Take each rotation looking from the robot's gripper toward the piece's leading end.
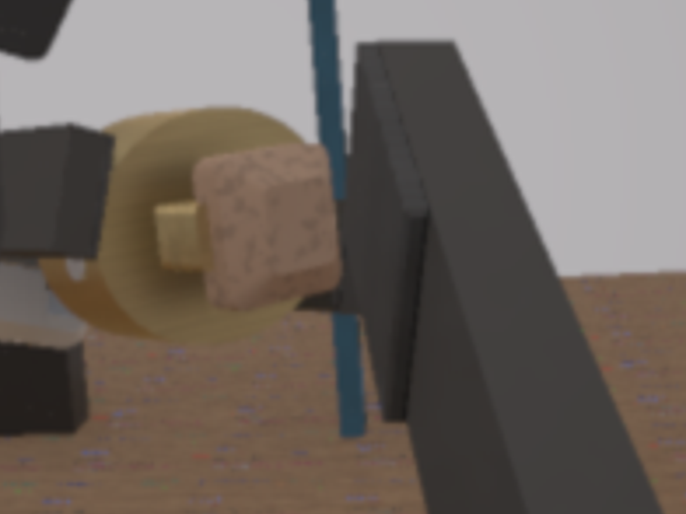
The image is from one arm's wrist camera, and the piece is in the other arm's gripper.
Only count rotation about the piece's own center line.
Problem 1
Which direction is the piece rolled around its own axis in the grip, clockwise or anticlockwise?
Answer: Clockwise
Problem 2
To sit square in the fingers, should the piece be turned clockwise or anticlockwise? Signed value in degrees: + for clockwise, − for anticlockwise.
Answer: -19.4
